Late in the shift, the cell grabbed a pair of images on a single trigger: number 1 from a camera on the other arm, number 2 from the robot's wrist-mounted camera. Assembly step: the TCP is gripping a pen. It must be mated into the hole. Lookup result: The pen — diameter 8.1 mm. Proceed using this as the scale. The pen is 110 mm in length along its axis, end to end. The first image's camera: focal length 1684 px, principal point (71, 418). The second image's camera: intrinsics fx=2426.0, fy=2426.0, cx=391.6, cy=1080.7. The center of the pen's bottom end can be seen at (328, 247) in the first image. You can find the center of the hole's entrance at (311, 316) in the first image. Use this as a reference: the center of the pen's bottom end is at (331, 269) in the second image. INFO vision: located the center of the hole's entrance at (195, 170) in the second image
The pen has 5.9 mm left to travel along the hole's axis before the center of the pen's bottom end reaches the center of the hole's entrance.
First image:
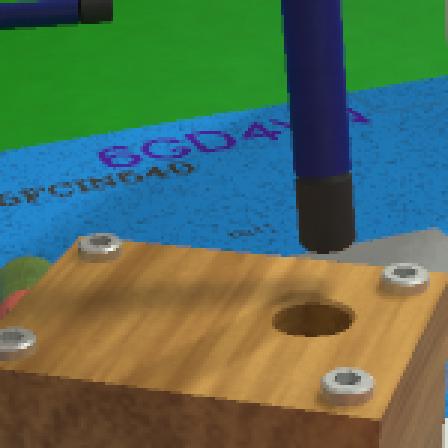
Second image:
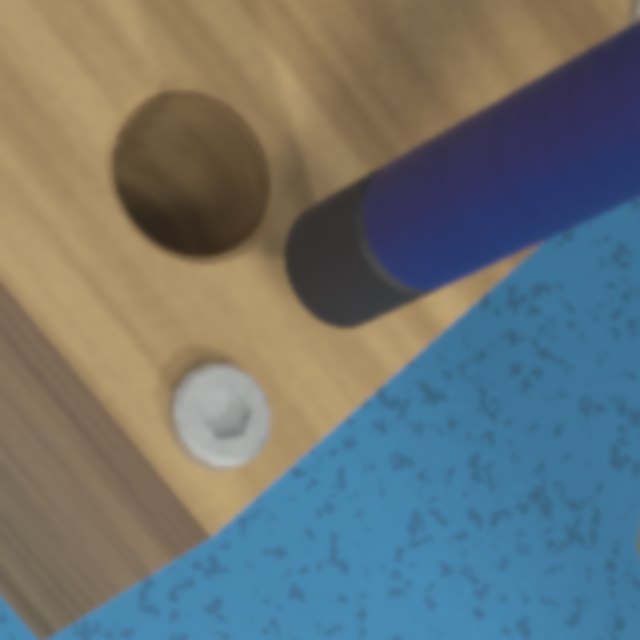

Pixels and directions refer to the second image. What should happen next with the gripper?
Swing the pen's back end 9° left, pivoting on its leading end. Shift the pen 7.4 mm left and 7.3 mm up in the image. Then slide it straight in.
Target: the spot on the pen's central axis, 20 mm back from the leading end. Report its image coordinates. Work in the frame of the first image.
(318, 106)
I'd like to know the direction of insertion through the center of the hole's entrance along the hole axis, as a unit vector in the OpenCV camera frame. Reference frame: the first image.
[0.07, 0.87, 0.49]
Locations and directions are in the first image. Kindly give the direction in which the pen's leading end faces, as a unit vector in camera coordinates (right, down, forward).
[0.12, 0.93, 0.35]
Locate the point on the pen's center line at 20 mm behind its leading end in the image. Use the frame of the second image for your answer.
(502, 181)
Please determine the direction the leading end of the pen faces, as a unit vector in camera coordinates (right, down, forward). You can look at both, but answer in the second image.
[-0.52, -0.03, 0.85]
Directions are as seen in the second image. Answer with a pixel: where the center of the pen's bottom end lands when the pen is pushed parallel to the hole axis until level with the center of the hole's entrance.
(300, 295)
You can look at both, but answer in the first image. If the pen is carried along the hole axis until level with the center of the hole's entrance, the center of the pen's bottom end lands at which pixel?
(327, 285)
